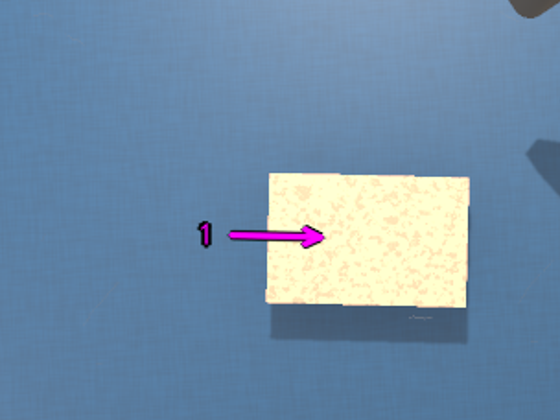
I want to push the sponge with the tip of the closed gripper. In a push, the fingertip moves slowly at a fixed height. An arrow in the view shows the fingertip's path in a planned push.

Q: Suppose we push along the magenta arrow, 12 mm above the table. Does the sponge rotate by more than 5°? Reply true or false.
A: false
